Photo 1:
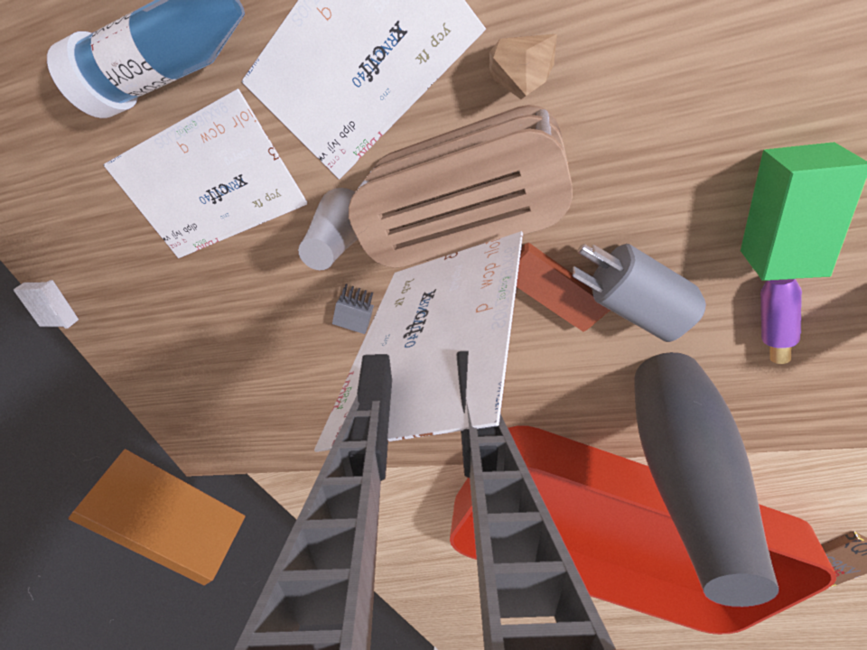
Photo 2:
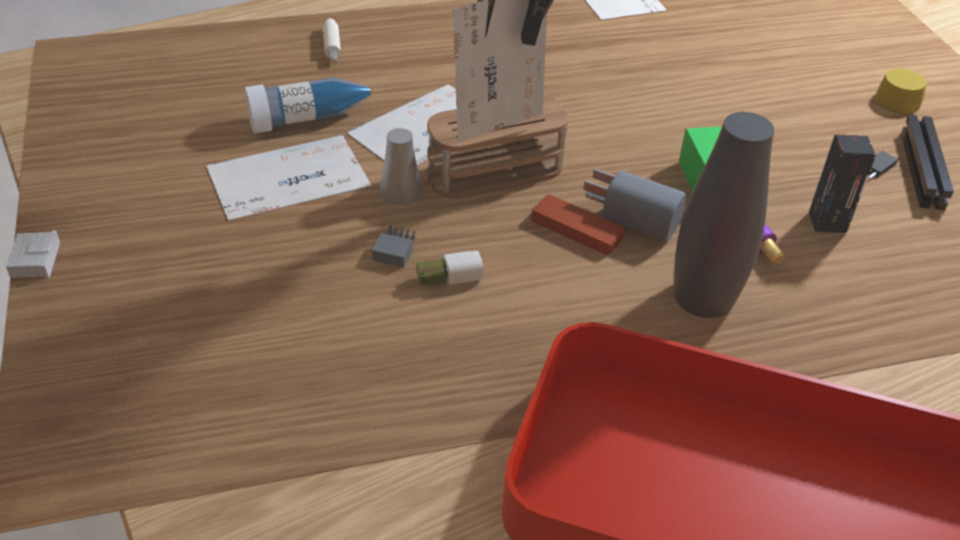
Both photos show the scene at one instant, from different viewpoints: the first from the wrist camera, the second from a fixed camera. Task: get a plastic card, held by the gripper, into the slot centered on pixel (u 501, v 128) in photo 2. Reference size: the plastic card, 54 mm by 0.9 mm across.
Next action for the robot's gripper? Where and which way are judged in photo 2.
Swing the plastic card's tail end 3° to the right and 4° further from the camera, pivoting on its tip. Twist it 5° clockwise, as seen from its tail end. Shift the plastic card 8 mm further from the camera. Then slide it straight in.
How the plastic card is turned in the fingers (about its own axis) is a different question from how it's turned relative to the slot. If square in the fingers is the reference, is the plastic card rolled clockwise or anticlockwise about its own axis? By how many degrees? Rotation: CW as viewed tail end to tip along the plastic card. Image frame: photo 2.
25° anticlockwise
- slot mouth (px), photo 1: (458, 229)
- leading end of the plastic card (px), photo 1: (454, 253)
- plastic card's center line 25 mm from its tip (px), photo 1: (442, 293)
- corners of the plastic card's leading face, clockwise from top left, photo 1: (397, 271), (518, 232), (518, 234), (398, 273)
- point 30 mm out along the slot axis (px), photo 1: (448, 269)
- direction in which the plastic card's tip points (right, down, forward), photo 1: [0.20, -0.65, 0.74]
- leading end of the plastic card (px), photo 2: (500, 127)
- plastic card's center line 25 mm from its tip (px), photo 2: (500, 92)
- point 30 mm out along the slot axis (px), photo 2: (503, 84)
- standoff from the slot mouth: 6 mm
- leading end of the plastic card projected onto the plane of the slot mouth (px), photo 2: (500, 135)
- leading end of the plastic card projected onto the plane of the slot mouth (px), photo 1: (456, 247)
